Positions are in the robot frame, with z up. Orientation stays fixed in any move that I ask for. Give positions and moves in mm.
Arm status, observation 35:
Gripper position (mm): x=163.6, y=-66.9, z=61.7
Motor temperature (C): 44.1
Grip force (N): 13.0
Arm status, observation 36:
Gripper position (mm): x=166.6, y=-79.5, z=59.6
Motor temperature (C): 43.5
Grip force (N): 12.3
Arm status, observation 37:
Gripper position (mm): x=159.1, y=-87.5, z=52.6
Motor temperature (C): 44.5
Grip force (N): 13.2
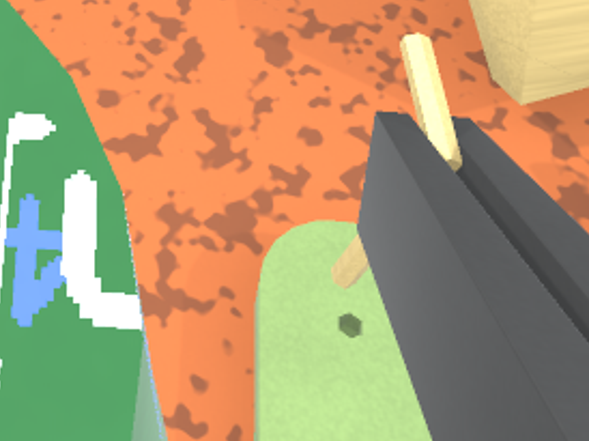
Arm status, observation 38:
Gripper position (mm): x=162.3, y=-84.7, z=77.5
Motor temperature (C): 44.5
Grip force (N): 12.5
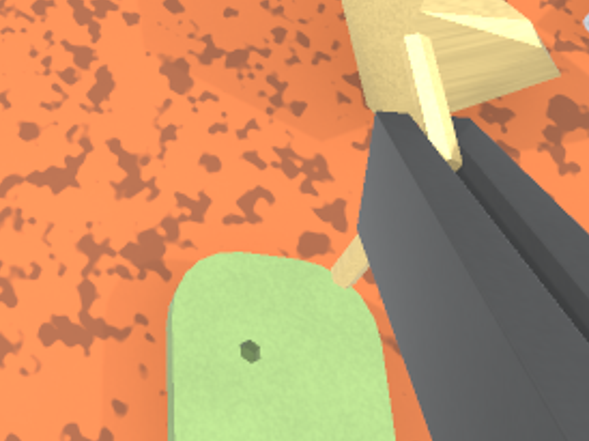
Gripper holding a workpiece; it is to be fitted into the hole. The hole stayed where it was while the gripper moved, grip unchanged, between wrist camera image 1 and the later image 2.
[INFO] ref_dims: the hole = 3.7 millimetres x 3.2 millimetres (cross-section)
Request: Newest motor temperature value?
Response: 44.5 C
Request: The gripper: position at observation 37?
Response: x=159.1, y=-87.5, z=52.6
